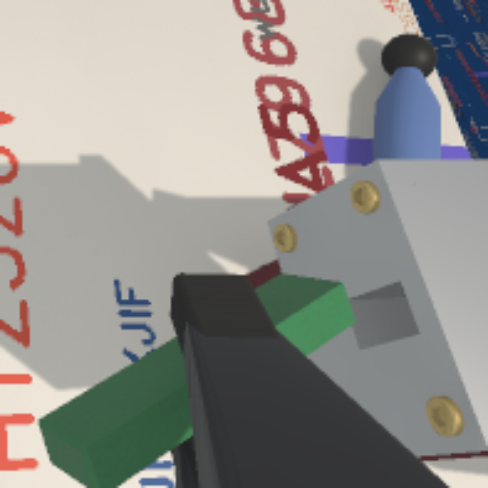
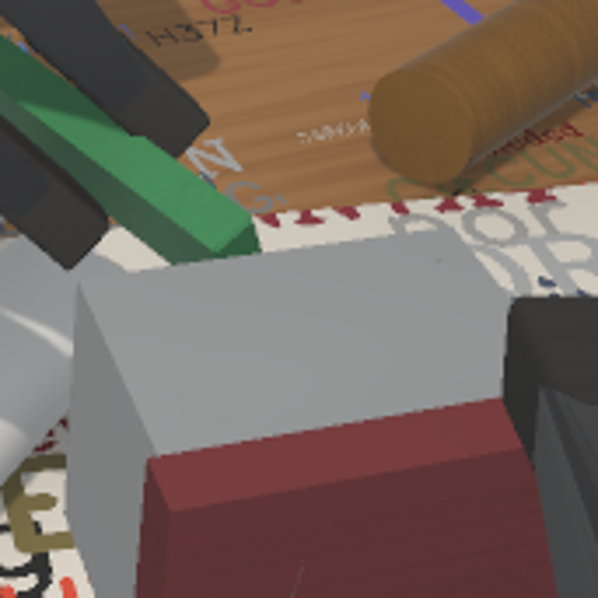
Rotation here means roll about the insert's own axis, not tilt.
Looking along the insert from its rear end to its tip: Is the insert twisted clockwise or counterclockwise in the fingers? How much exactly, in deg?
22° counterclockwise
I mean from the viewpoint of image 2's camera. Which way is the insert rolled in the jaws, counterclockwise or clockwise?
Clockwise
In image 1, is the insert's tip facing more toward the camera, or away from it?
Away
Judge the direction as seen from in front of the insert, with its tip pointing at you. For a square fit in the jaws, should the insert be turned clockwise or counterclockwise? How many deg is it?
22° counterclockwise
